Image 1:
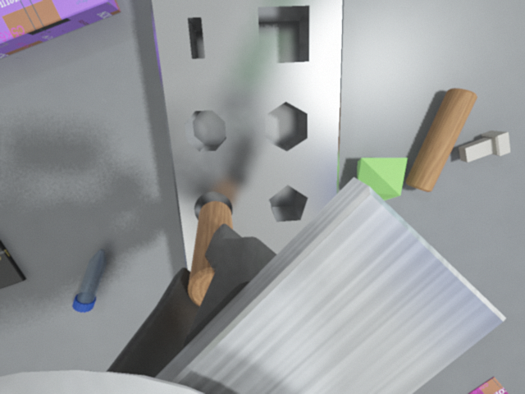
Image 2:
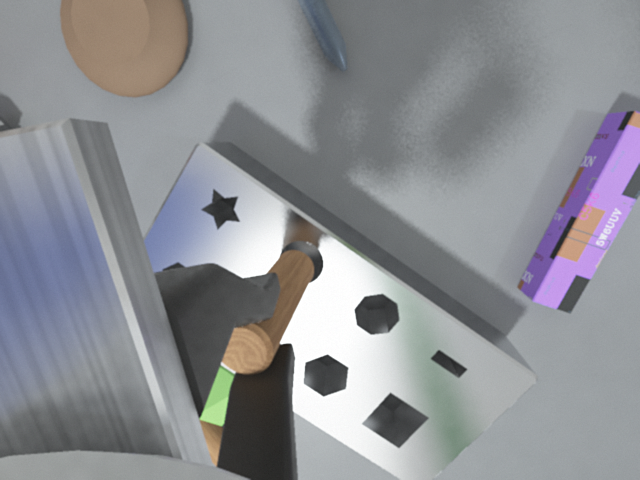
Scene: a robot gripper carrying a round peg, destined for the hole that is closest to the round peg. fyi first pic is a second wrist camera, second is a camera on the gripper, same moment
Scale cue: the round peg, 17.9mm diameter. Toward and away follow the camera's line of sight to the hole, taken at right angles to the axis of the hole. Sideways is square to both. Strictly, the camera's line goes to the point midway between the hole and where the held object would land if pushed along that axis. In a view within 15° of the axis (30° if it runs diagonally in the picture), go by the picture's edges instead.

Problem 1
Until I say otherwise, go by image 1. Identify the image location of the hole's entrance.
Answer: (213,210)
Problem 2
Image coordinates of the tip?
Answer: (215,215)
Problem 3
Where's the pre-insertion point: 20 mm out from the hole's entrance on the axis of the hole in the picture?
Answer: (210,223)
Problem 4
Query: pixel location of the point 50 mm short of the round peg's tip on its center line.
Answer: (214,264)
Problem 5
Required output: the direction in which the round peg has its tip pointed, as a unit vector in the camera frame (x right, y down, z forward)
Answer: [-0.14, -0.34, 0.93]
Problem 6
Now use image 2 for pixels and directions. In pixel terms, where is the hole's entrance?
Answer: (301,263)
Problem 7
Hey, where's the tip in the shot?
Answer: (295,267)
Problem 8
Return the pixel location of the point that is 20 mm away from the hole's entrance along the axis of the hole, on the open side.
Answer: (294,278)
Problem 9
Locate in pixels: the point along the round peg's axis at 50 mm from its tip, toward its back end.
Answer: (260,321)
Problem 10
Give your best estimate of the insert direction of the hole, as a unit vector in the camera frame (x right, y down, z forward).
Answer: [0.08, -0.26, 0.96]
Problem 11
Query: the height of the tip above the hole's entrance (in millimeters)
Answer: 5 mm
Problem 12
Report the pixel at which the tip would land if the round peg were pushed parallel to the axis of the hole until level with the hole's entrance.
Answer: (297,263)
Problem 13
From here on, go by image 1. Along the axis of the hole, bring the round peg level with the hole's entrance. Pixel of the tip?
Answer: (216,212)
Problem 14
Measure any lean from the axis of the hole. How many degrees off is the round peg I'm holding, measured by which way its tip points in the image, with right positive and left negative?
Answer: -5°
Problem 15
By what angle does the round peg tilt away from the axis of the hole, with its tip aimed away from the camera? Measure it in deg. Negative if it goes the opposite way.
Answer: -2
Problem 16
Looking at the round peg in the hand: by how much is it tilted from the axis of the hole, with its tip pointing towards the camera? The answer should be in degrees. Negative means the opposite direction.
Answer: +2
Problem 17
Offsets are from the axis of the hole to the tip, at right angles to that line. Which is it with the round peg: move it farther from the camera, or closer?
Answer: Move it closer to the camera, 1 mm.
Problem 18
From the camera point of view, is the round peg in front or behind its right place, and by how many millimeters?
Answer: Behind, 1 mm
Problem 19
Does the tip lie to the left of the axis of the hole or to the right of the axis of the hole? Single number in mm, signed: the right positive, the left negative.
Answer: +2
